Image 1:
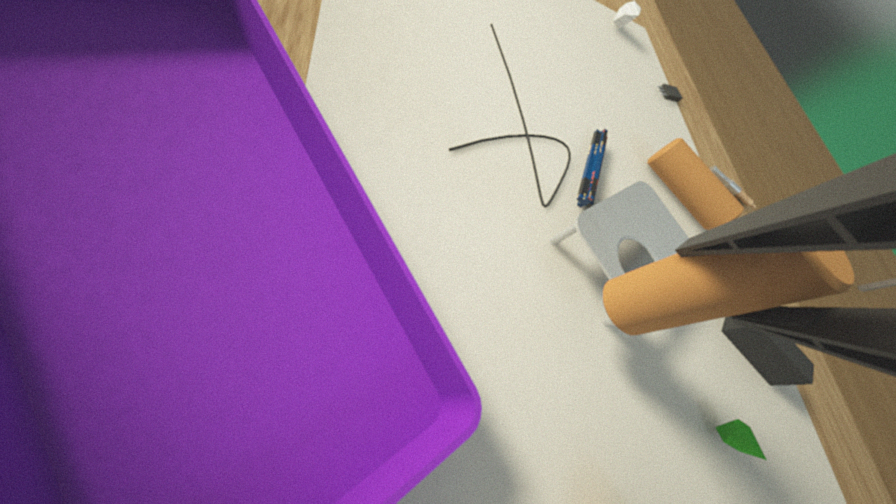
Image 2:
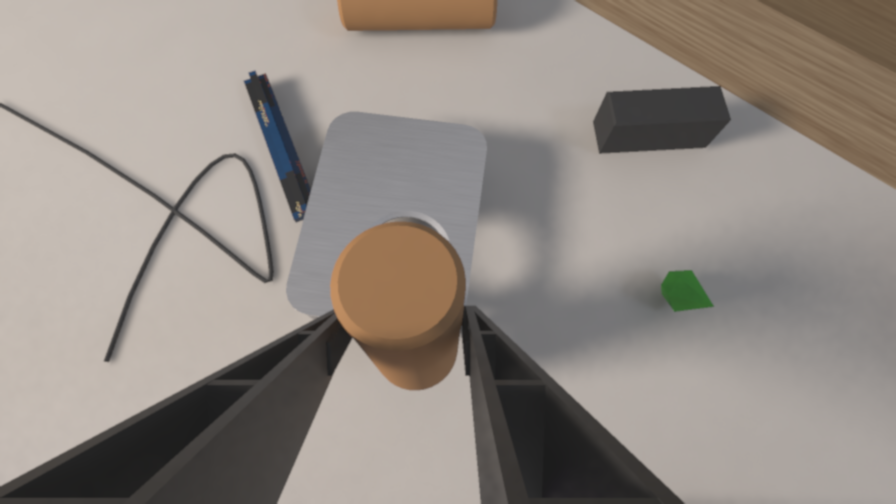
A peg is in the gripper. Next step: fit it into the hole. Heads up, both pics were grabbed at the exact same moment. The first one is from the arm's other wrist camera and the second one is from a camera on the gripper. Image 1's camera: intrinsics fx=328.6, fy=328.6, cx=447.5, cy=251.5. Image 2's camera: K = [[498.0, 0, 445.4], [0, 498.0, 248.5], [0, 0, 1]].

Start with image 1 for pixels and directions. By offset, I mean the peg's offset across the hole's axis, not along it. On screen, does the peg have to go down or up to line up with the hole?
Up
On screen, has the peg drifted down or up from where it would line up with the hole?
Down
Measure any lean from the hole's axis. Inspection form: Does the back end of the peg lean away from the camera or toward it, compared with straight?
The back end leans 2° away from the camera.
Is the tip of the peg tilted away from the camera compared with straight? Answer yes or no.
no
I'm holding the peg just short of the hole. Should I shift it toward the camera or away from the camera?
I should shift it away from the camera.
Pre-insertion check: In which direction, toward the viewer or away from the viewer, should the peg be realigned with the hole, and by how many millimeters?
Away from the viewer, 31.6 mm
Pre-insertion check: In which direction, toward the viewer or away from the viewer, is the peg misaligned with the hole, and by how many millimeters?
Toward the viewer, 31.6 mm
